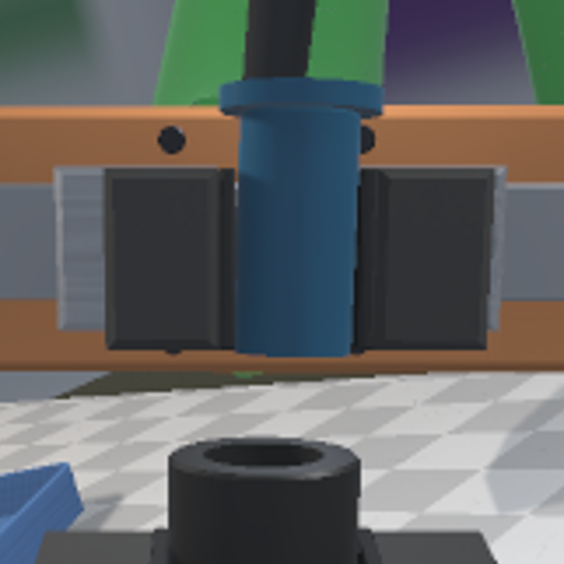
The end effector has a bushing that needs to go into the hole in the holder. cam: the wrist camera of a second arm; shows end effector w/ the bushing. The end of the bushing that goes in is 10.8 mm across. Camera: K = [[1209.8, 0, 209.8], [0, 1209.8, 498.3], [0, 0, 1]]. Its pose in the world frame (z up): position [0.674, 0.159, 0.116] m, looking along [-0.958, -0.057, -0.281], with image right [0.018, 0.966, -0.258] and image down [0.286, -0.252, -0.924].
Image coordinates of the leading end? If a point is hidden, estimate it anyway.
[291, 352]
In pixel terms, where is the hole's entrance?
[263, 454]
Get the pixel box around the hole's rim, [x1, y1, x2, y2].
[203, 442, 324, 467]
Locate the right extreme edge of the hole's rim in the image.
[324, 455]
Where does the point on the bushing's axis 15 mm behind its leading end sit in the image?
[298, 185]
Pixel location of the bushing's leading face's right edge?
[350, 354]
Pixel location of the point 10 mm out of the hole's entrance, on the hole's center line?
[265, 345]
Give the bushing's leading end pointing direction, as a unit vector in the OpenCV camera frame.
[-0.02, 0.98, 0.20]
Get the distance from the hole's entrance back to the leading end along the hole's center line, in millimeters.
9
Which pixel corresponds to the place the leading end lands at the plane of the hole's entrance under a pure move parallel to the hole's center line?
[290, 447]
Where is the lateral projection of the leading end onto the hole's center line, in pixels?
[265, 356]
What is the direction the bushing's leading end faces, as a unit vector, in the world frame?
[0.09, -0.28, -0.96]
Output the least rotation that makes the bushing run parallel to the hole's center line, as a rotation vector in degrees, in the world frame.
[1, 2, -1]
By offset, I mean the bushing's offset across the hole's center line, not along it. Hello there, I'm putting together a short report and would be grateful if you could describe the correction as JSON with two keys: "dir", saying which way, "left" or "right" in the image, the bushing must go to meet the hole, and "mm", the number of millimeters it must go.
{"dir": "left", "mm": 2}
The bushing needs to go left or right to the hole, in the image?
Left
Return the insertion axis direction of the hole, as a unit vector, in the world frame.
[0.04, -0.26, -0.96]
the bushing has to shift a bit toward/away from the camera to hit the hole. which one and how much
toward, 3 mm
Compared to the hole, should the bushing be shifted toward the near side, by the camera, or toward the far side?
Toward the near side, 3 mm.
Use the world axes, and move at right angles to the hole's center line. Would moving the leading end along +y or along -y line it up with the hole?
-y
